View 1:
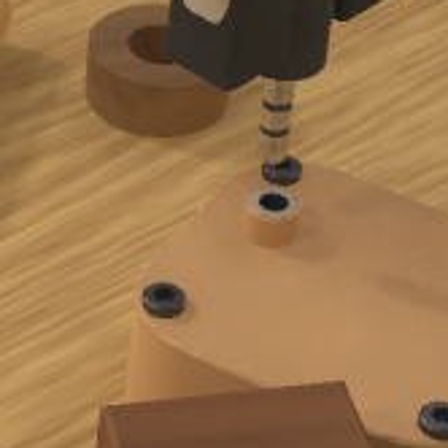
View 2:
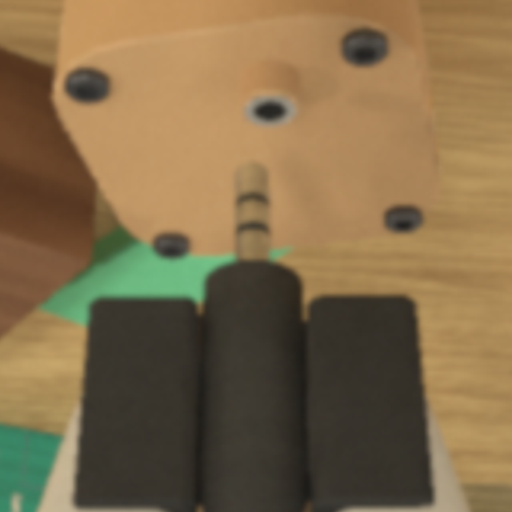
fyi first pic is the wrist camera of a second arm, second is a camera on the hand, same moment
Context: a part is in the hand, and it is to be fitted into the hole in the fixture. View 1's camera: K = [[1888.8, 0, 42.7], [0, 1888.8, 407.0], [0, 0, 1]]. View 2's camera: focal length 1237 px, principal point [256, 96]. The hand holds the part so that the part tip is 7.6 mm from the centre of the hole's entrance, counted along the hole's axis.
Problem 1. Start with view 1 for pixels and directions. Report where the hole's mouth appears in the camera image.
[273, 202]
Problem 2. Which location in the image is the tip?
[270, 158]
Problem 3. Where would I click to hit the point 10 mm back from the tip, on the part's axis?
[279, 87]
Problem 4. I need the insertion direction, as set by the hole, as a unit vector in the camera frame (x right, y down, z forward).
[-0.04, 0.71, 0.70]
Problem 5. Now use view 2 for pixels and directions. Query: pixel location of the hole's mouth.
[270, 111]
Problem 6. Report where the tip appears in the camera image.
[252, 169]
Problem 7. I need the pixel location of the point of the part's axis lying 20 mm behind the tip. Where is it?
[253, 340]
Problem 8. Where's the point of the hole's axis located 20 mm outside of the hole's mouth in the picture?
[272, 274]
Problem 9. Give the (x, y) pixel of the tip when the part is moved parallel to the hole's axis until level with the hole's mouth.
[252, 110]
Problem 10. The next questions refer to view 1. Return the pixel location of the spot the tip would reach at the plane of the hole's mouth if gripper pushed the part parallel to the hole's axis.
[262, 208]
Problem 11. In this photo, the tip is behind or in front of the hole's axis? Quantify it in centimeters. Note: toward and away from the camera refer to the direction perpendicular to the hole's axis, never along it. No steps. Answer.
0.15 cm in front
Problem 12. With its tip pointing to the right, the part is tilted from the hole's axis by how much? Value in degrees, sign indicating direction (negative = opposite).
1.8
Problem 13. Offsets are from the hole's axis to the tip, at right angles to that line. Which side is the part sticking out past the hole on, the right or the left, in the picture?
left
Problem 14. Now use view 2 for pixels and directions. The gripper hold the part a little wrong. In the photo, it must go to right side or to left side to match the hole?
Right side
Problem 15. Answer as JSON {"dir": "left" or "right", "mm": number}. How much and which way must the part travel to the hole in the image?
{"dir": "right", "mm": 1.9}
